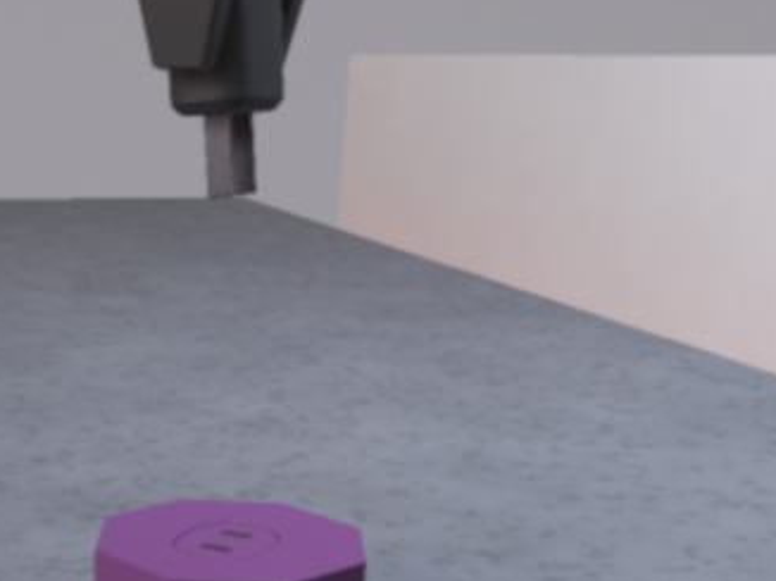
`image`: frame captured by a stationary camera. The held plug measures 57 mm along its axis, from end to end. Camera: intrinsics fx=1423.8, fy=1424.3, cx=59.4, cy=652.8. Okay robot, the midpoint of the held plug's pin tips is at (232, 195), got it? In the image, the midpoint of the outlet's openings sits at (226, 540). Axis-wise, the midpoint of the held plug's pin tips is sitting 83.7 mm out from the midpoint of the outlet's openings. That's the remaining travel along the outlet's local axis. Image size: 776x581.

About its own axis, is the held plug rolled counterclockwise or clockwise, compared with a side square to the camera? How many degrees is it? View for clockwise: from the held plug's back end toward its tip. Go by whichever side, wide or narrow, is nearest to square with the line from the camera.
clockwise, 23.5°

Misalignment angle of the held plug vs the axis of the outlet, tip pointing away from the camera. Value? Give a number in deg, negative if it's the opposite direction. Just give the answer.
-5.0

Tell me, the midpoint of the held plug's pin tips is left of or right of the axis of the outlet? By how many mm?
left, 3 mm

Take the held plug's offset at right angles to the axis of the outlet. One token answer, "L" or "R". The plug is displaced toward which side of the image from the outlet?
L

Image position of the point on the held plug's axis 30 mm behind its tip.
(225, 57)

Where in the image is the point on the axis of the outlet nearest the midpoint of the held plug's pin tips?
(245, 196)

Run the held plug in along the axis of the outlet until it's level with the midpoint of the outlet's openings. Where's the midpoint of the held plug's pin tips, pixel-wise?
(215, 538)
